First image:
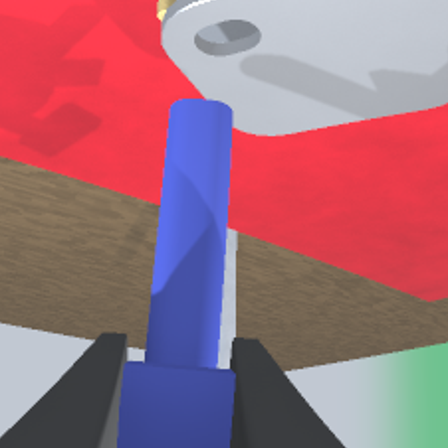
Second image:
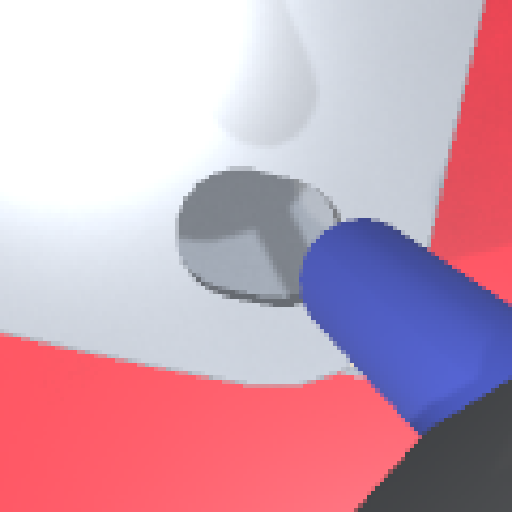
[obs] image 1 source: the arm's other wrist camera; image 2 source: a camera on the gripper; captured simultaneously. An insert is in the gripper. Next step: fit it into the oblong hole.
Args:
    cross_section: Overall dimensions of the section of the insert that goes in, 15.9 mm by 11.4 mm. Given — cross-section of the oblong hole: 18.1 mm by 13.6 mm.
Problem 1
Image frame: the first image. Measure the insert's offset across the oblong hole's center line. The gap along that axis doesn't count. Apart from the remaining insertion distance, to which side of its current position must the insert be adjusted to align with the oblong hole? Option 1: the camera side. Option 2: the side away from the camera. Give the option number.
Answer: 1
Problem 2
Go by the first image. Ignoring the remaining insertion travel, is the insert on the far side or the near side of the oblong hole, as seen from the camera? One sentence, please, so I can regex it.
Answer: It is on the far side.
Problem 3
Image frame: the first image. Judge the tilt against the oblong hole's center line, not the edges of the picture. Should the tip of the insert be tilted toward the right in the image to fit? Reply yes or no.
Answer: no
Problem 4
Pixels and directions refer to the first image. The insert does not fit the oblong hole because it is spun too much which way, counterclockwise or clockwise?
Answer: clockwise
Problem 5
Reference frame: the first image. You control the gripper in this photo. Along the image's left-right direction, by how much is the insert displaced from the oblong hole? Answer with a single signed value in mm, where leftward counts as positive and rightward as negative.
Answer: +7 mm
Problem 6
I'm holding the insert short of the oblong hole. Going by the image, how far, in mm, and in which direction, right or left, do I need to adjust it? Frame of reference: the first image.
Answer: 7 mm, right
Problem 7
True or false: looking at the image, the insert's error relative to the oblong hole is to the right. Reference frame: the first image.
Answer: False
